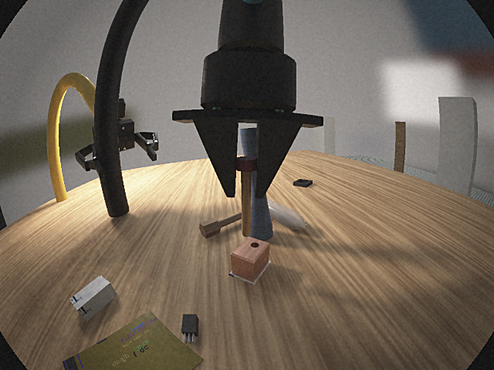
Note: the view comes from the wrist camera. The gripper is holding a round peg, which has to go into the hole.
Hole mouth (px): (254, 245)
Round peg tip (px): (246, 236)
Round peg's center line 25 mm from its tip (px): (246, 206)
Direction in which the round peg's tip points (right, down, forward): [0.00, 0.94, 0.35]
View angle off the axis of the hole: 52 deg
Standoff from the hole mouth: 9.9 mm
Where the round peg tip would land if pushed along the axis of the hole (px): (246, 246)
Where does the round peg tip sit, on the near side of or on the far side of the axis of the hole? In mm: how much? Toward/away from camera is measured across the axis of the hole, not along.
Near side, 2.2 mm
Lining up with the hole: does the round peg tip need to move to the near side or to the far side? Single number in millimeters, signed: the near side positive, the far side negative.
-2.2
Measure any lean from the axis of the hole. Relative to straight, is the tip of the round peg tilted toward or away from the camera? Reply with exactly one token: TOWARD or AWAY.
AWAY
